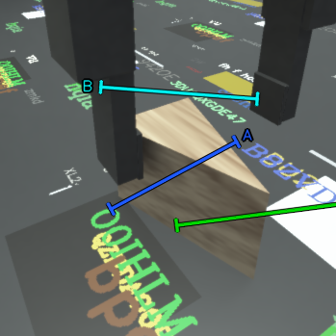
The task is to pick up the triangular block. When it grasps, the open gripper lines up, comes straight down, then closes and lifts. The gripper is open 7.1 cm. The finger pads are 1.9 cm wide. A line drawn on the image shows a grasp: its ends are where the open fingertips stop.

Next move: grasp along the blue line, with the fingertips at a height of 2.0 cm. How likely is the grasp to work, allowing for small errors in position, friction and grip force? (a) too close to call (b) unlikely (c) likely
c
